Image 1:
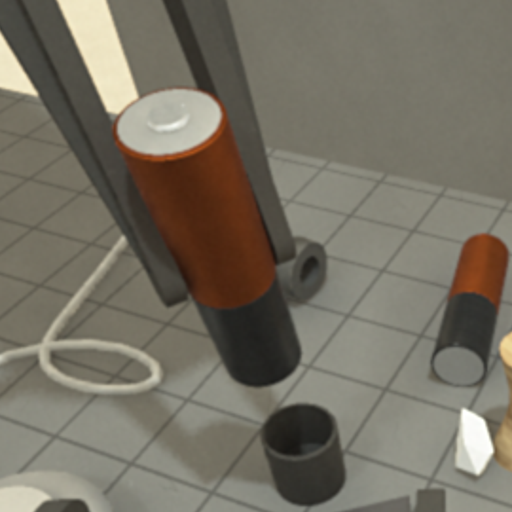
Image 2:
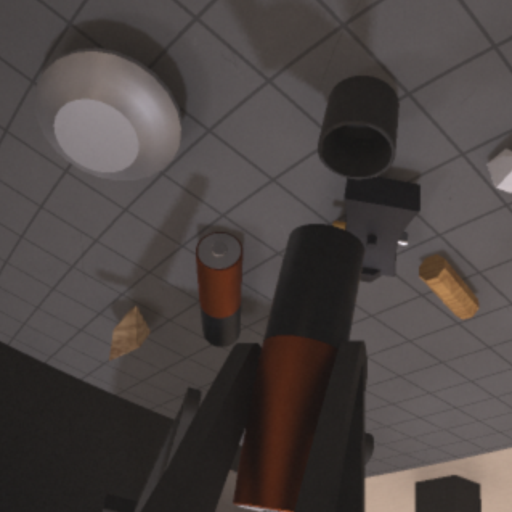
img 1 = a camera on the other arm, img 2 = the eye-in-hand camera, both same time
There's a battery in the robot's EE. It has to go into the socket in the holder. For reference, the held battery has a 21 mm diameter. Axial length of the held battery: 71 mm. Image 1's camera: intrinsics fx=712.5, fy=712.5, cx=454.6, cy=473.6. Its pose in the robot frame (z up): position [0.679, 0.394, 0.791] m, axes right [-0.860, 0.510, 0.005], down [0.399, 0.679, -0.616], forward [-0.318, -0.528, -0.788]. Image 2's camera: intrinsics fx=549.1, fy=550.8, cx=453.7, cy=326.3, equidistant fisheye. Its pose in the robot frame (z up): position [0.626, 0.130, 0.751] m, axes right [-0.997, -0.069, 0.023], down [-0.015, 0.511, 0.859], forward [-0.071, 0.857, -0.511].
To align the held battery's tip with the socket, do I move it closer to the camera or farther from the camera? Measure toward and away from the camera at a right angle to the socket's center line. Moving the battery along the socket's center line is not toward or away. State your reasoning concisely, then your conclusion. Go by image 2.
Image 2: tip at (326, 244), socket at (356, 152)
Image 1: tip at (263, 356), socket at (298, 429)
Let g be the gap along the axis, d the offset away from image 2's camera, and s the offset to the right in image 2
s ≈ -4.4 mm
In image 2 it looks 25.4 mm out along the axis: 0.66 g + 0.75 d + 0.01 s = 25.4
In image 1 it looks 21.3 mm out along the axis: 0.68 g - 0.73 d + 0.02 s = 21.3
Solving: g = 34.9 mm, d = 3.2 mm
Answer: closer
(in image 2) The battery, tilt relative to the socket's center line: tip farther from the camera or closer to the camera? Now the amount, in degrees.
8 degrees closer
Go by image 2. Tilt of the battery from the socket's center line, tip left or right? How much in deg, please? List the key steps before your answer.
Tip at (326, 244)
50 mm back along its center line: (290, 428)
If it were straight, that would be at (305, 422)
The difference has a component of 15.7 px left
At about 4.34 px/mm, that's 15.7 / 4.34 = 3.6 mm
Its rear end leans asin(3.6 / 50) = 4° that way, so its tip points right
Answer: 4 degrees right
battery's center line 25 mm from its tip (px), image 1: (237, 291)
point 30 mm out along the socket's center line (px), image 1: (280, 358)
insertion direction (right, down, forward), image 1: [-0.01, 0.62, 0.79]
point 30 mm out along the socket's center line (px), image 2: (346, 225)
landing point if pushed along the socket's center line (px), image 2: (340, 157)
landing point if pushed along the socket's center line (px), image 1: (286, 440)
